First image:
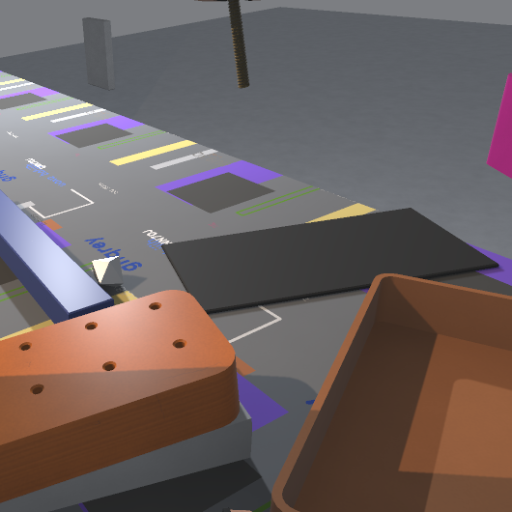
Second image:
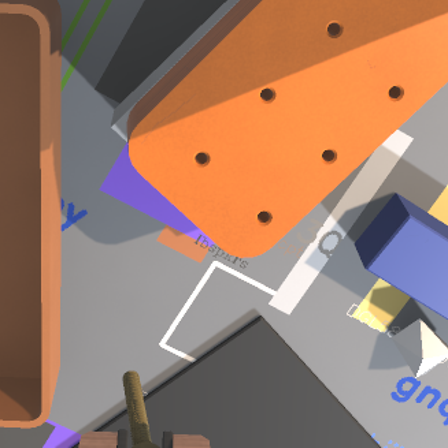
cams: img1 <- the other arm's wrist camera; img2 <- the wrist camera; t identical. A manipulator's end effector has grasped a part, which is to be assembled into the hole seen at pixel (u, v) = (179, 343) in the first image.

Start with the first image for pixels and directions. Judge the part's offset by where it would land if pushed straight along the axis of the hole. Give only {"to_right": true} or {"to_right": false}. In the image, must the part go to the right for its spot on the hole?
{"to_right": false}
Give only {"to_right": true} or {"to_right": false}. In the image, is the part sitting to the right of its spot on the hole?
{"to_right": true}
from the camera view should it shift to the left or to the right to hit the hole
to the left
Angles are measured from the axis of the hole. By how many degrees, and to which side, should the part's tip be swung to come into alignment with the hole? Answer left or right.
3 degrees, left
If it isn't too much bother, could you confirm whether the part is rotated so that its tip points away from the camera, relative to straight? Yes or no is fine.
No
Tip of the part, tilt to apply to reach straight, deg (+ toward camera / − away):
-3°
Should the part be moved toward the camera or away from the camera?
toward the camera
